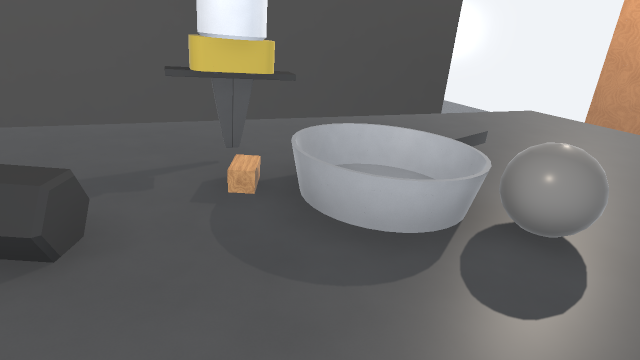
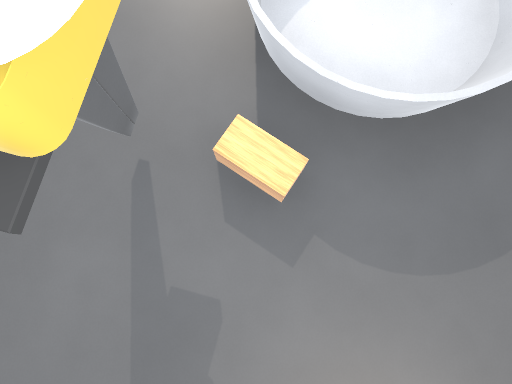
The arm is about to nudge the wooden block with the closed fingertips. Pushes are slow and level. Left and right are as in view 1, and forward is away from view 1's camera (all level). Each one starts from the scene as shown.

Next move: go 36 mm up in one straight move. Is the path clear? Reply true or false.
true

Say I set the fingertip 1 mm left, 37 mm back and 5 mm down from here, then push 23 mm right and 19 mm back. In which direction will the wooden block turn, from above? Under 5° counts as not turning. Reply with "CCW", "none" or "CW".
CW

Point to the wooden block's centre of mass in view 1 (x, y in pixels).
[244, 173]

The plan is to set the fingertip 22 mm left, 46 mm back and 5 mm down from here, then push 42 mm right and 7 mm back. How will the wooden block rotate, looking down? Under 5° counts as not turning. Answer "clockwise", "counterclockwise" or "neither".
clockwise

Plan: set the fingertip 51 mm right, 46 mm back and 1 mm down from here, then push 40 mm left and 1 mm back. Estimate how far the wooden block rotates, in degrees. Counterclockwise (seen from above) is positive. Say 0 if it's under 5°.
59

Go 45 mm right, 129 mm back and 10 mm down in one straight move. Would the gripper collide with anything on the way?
Yes.
